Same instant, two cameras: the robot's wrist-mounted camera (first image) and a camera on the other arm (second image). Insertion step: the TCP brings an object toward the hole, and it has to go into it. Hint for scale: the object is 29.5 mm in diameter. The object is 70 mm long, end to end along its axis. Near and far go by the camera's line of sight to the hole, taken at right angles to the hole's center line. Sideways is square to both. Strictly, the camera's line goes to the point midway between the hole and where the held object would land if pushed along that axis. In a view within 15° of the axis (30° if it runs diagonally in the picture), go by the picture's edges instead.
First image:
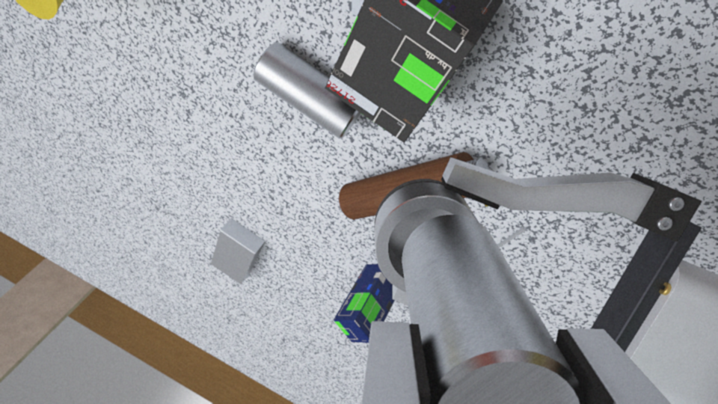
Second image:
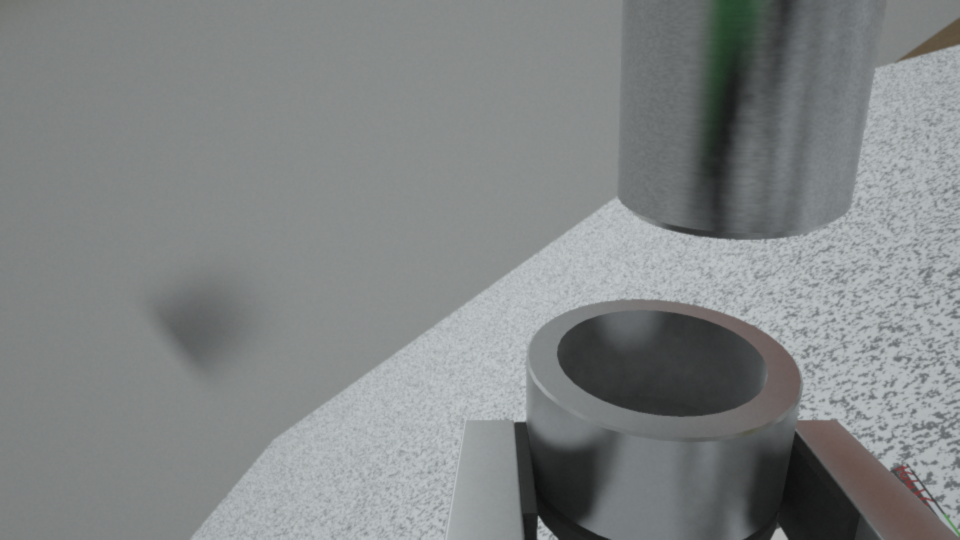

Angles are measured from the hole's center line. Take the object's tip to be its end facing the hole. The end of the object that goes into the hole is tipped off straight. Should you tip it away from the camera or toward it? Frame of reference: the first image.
away

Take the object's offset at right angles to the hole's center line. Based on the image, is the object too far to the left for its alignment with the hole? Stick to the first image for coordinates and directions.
No

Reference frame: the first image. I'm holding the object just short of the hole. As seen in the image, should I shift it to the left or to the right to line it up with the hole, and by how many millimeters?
To the left, 5.0 mm

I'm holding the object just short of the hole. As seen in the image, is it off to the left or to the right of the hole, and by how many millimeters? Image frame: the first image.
To the right, 5.0 mm

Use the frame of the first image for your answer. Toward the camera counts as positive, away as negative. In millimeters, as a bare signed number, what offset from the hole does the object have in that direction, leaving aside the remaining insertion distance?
5.5

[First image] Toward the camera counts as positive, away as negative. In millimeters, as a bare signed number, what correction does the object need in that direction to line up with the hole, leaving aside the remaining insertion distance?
-5.5
